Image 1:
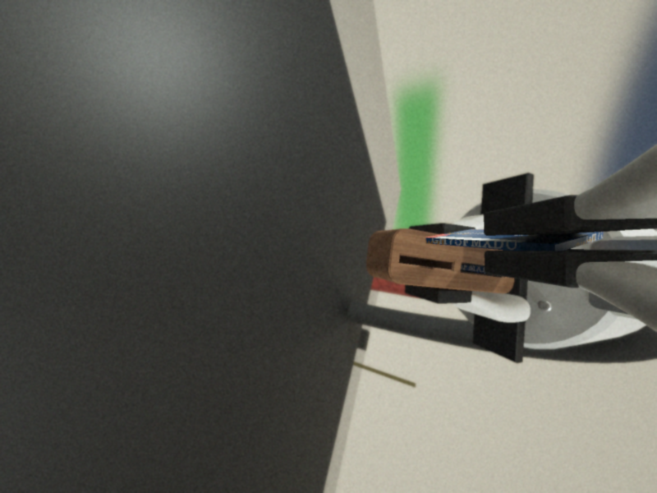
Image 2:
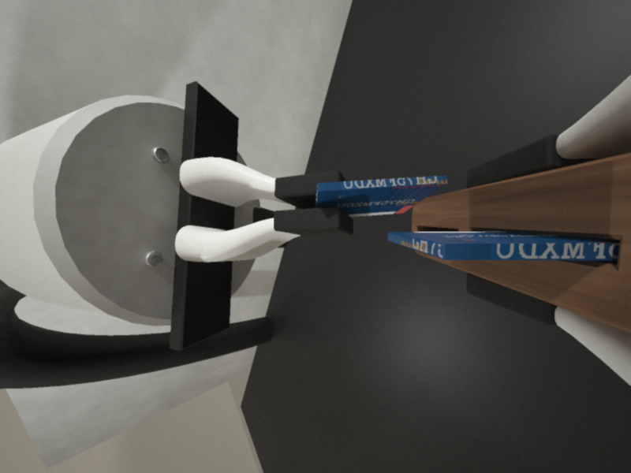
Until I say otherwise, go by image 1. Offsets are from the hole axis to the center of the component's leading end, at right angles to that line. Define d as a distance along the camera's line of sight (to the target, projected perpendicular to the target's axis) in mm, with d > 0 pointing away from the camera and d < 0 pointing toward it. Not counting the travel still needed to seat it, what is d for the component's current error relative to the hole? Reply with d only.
4.3

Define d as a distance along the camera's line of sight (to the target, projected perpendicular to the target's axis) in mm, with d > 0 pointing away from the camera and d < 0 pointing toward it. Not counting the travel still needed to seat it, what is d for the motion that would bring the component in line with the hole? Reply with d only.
-4.3

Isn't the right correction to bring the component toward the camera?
Yes

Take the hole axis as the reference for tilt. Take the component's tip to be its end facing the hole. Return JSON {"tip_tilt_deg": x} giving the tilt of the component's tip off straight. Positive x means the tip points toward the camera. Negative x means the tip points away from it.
{"tip_tilt_deg": 6}

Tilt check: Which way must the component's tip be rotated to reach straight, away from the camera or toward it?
The tip must be rotated 6° away from the camera.

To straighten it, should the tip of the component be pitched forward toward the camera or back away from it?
The tip should be pitched back away from the camera.

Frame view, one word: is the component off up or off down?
up

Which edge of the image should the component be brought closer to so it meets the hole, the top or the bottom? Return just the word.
bottom

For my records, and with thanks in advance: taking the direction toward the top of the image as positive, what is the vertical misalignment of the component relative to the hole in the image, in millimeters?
+10.1 mm

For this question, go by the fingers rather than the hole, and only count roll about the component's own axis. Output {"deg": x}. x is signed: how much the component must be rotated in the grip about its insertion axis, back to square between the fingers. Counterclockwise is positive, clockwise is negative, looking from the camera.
{"deg": -7}

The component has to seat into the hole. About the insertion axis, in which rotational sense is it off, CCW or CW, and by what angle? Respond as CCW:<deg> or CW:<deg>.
CCW:16

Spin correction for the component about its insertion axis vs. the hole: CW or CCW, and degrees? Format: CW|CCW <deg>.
CW 16

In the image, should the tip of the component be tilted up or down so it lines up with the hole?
down
